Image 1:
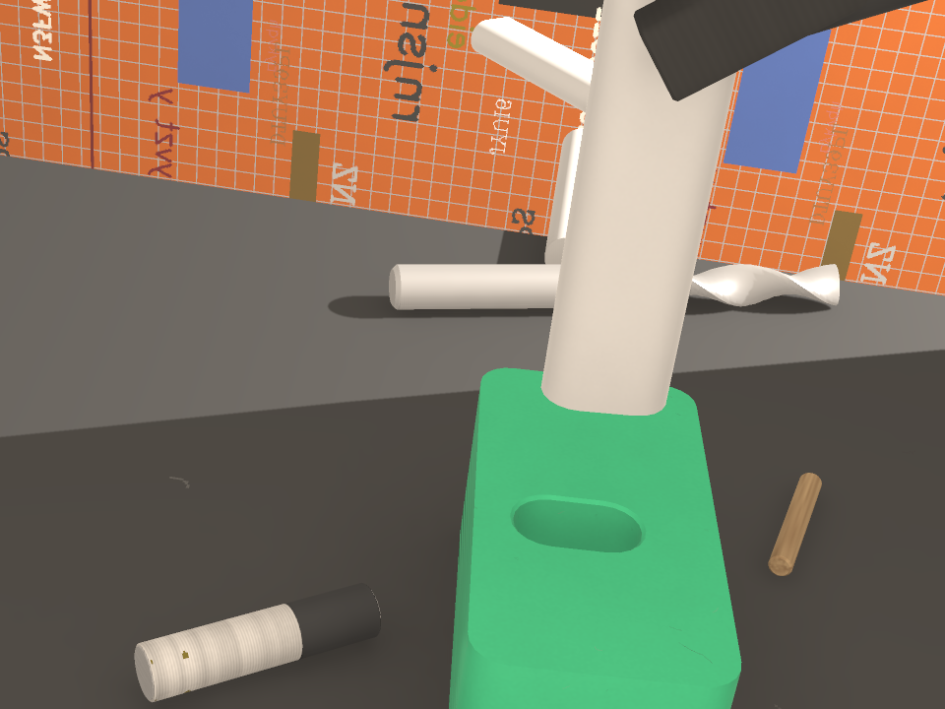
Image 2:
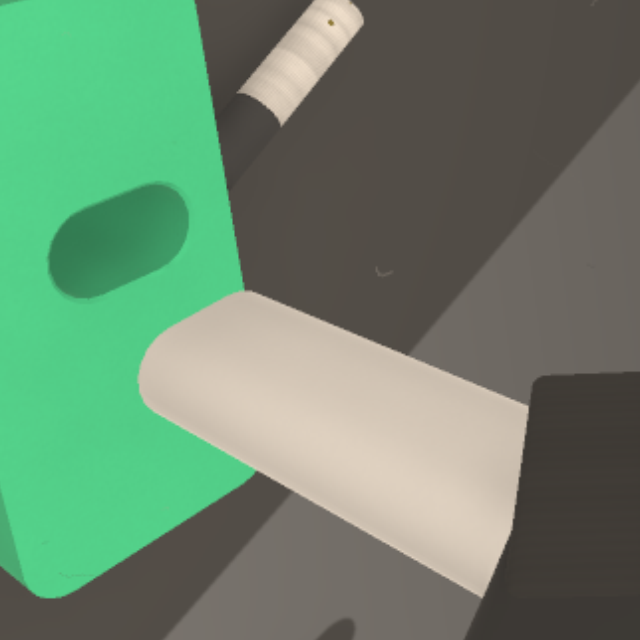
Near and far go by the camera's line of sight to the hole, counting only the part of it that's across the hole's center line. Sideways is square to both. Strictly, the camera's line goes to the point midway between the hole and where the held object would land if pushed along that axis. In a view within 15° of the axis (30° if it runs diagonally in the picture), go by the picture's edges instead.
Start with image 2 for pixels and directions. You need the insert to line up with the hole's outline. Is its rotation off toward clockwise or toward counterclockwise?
It's off toward counterclockwise.
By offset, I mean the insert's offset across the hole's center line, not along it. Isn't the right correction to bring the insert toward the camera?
Yes
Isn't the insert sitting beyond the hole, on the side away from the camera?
Yes
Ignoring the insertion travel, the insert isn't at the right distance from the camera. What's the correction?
Bring it closer to the camera.
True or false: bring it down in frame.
False
